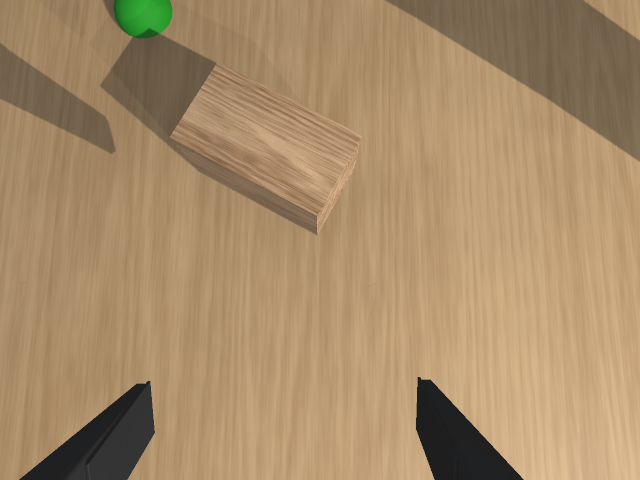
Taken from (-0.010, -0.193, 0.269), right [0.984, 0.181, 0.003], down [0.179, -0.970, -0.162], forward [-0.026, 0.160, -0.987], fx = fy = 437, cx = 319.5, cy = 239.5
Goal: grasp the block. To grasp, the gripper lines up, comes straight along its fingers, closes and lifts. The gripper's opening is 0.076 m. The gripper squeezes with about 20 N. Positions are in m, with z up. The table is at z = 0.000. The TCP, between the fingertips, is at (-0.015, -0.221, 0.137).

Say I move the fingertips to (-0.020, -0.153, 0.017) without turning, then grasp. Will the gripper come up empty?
Yes.

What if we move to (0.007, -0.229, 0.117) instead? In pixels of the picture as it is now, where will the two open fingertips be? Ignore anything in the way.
(235, 432) and (465, 428)

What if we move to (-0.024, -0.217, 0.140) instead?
(120, 389) and (388, 386)
